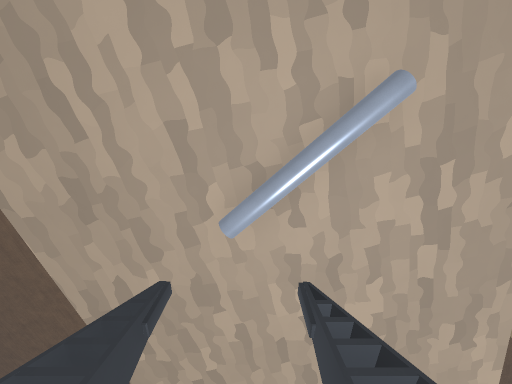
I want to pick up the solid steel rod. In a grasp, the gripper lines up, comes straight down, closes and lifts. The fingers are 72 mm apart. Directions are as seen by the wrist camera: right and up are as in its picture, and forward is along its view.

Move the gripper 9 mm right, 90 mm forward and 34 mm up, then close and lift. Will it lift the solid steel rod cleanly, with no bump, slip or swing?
No

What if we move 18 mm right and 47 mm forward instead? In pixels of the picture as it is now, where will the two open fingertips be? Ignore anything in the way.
(220, 257) and (307, 258)

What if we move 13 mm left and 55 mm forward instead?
(185, 254) and (268, 254)

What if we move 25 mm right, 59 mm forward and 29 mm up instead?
(230, 220) and (310, 221)

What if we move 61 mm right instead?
(279, 286) and (405, 287)
